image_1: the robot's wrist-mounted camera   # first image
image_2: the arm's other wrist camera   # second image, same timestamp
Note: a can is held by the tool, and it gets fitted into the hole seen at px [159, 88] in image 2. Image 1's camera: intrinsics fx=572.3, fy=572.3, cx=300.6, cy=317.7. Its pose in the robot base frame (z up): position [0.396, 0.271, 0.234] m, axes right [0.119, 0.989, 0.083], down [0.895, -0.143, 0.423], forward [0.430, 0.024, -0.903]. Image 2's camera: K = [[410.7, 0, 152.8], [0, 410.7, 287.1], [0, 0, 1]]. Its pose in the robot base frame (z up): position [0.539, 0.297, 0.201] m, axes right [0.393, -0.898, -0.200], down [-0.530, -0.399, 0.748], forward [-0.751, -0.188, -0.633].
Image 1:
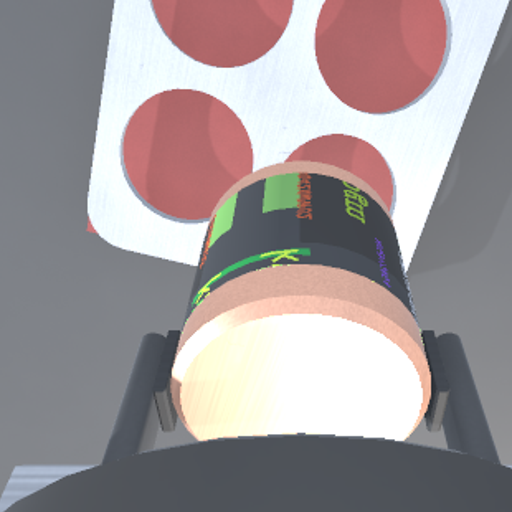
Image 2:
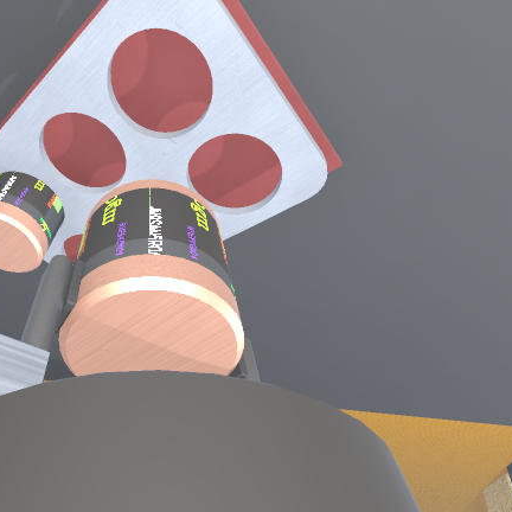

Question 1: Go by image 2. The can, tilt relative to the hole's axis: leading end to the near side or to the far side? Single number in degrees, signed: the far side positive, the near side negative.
13.2
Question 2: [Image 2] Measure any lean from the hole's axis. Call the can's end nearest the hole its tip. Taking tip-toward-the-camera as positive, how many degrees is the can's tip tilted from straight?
-13.2 degrees
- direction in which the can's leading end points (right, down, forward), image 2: [0.00, -0.64, 0.77]
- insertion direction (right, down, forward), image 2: [0.20, -0.75, 0.63]
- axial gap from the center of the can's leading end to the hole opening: 78.3 mm
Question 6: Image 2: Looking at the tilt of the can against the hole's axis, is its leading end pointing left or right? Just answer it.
left
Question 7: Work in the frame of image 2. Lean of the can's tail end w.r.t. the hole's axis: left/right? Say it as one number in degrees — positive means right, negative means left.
7.8
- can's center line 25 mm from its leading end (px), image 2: (151, 285)
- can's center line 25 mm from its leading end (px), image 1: (301, 309)
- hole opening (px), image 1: (334, 199)
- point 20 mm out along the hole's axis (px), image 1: (342, 212)
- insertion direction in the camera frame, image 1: [-0.08, -0.42, 0.90]
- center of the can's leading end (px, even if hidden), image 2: (152, 239)
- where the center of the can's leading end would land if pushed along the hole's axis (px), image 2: (185, 126)
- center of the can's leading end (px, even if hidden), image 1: (301, 246)
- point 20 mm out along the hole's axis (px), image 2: (149, 110)
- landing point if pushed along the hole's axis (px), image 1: (283, 180)
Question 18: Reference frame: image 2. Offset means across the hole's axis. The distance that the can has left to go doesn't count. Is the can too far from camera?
Yes
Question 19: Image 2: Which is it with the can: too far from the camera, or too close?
Too far from the camera, 11.5 mm.
